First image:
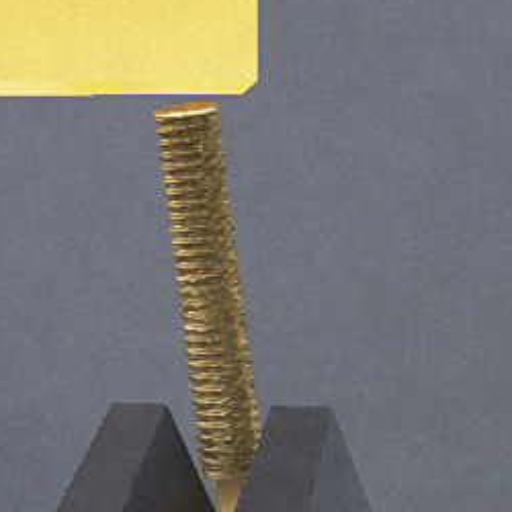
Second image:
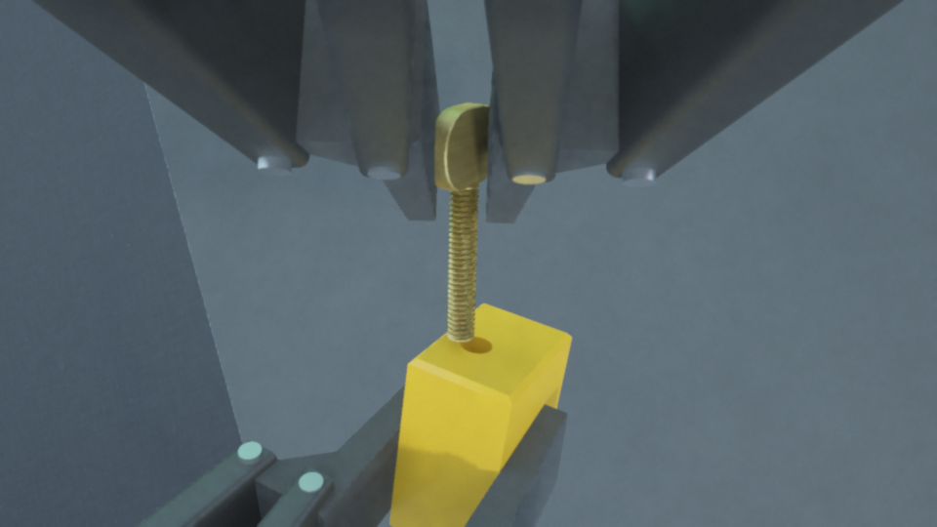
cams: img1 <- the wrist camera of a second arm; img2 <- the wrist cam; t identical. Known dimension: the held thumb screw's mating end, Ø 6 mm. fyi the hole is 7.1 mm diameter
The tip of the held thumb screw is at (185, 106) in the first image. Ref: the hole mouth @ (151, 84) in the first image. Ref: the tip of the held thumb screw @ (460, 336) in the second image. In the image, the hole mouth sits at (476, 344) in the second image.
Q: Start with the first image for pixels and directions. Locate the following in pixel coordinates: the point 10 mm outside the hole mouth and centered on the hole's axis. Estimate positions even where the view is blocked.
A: (151, 196)
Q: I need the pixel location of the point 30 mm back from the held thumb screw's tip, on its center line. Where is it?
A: (228, 437)
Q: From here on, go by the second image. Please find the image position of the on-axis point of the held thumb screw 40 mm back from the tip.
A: (465, 149)
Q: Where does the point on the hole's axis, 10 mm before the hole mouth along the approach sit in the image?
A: (482, 303)
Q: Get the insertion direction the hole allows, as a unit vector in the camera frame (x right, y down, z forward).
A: [-0.13, 0.90, 0.41]
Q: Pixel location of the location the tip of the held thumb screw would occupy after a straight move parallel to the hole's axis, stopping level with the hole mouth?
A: (459, 343)
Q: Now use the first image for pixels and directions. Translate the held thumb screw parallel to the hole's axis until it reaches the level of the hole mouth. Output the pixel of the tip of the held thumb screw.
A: (185, 86)
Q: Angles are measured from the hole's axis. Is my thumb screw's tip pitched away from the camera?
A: No.
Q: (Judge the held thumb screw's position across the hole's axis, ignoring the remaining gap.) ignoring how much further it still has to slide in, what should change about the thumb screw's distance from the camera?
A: make it farther
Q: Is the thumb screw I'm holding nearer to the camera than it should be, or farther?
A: It's nearer than it should be.
